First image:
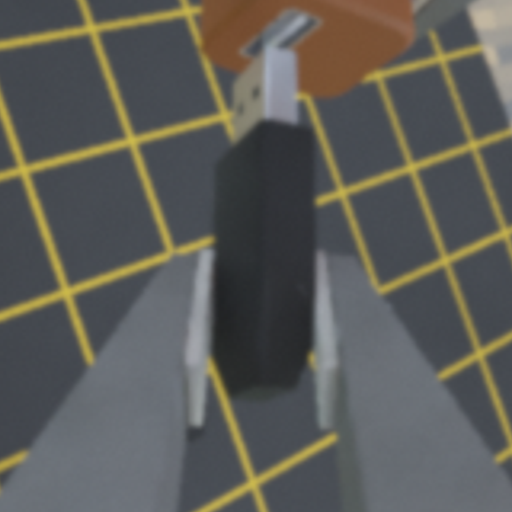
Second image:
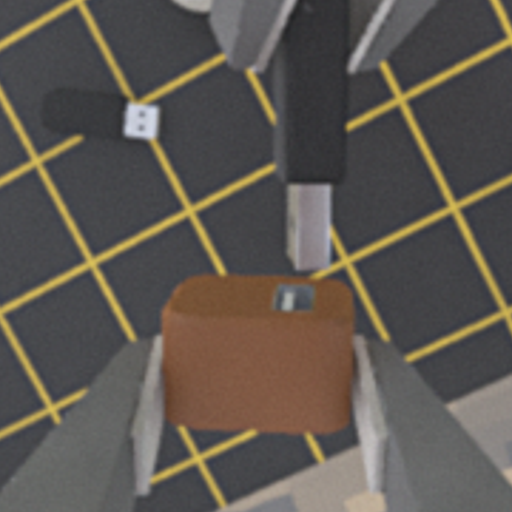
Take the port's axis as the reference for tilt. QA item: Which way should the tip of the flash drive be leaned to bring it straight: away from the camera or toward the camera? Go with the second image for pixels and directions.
The tip should be leaned 3° away from the camera.
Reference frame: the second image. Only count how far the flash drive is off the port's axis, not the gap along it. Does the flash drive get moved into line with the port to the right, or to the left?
left
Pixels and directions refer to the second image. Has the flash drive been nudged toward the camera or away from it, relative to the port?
Away from it
